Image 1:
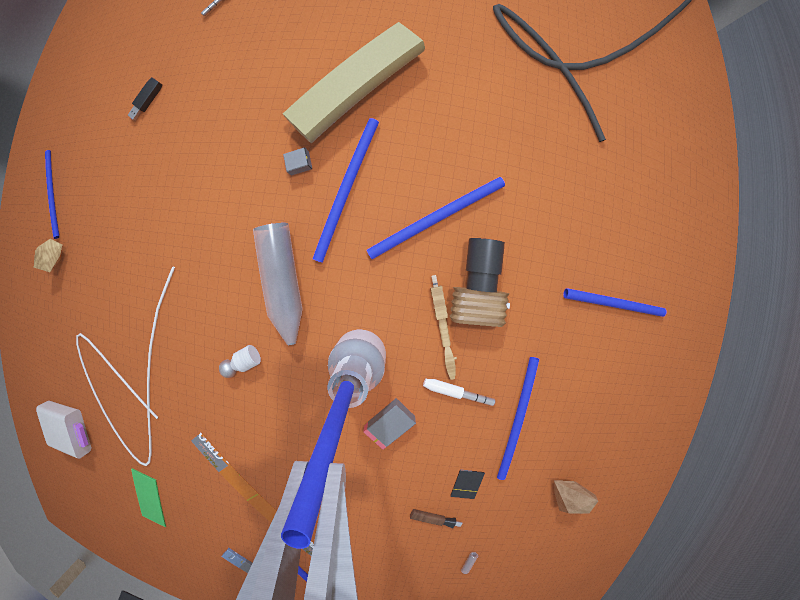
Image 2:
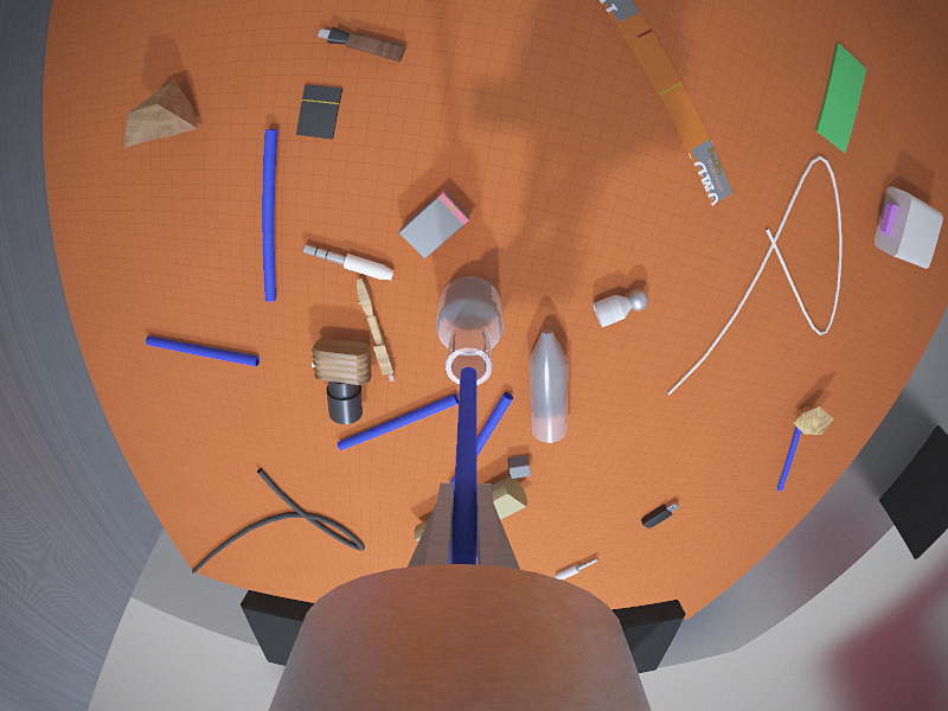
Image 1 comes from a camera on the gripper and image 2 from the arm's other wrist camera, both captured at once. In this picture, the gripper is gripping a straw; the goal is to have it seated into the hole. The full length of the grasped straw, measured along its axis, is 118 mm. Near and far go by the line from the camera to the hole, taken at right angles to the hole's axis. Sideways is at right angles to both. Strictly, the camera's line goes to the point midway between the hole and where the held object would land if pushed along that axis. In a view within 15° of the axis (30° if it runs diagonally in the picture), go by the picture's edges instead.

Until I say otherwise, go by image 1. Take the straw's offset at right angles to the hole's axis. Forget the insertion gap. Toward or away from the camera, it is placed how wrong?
Too much toward the camera
